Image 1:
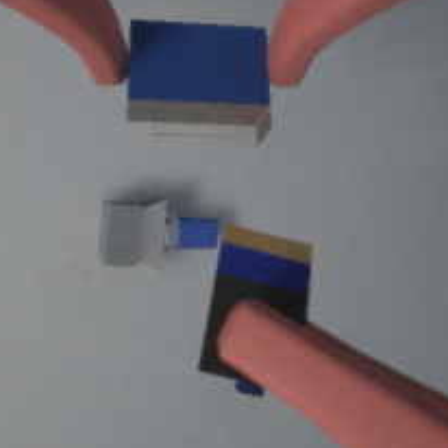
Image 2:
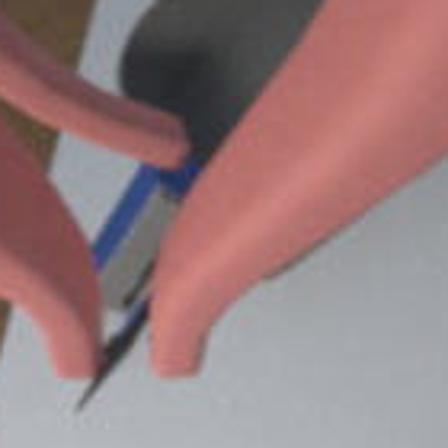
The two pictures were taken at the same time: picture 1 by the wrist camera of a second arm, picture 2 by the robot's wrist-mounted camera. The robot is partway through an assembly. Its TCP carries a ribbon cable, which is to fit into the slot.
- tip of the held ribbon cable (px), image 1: (268, 235)
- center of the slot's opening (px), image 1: (196, 135)
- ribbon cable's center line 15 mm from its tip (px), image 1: (259, 309)
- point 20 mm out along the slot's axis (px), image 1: (196, 229)
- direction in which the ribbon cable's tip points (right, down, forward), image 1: [0.19, -0.76, 0.62]
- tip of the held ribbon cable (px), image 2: (165, 272)
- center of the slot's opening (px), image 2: (150, 273)
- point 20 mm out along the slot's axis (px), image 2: (153, 335)
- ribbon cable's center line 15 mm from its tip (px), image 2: (132, 328)
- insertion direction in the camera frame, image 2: [-0.04, -0.68, 0.73]
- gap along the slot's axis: 2.2 cm
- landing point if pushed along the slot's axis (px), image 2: (160, 206)
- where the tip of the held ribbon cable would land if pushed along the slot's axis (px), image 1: (263, 129)
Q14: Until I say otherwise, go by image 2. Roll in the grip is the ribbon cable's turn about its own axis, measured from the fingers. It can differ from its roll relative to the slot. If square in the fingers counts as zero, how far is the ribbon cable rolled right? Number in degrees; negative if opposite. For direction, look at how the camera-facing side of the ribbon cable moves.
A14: 29.5
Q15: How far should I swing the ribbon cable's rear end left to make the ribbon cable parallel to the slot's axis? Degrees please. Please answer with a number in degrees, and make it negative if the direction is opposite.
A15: -21.8
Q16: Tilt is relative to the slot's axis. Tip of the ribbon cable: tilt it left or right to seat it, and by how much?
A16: Left by 21.8°
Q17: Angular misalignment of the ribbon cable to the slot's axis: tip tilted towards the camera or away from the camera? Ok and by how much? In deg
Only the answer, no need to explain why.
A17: 2.0° towards
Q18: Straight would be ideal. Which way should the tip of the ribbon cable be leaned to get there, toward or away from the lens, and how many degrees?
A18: Away from the lens, 2.0°
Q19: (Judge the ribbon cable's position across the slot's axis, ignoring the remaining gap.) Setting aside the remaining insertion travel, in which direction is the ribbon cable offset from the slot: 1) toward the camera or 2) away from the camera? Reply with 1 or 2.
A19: 1
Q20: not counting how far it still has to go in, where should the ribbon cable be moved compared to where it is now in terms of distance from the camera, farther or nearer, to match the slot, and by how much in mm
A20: farther, 14 mm
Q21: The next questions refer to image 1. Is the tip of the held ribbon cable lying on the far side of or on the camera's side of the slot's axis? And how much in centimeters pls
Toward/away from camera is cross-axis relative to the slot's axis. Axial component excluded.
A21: 0.3 cm to the camera's side
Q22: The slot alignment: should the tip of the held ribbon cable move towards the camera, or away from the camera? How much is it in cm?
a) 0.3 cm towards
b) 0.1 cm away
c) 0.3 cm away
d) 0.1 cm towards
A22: c
